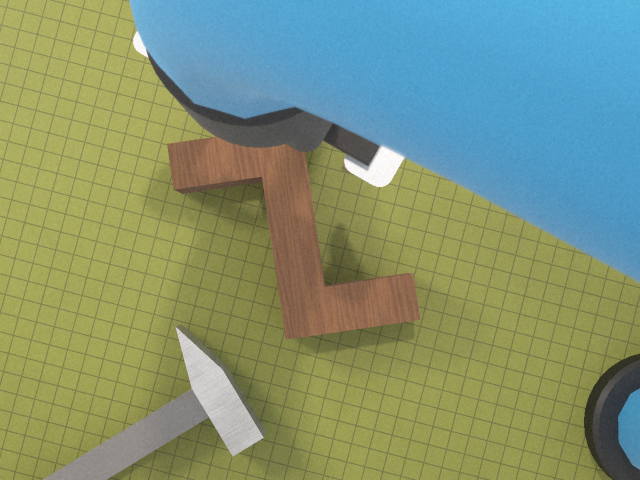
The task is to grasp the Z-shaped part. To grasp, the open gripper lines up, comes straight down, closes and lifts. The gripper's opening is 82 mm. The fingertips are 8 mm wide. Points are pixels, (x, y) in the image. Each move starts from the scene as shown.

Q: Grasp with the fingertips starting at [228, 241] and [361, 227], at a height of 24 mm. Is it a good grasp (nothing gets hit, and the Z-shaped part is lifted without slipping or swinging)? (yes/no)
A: yes

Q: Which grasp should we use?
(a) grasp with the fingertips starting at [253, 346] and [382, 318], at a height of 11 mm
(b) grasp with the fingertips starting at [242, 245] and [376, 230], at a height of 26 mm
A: (b)

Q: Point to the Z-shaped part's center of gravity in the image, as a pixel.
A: [294, 232]
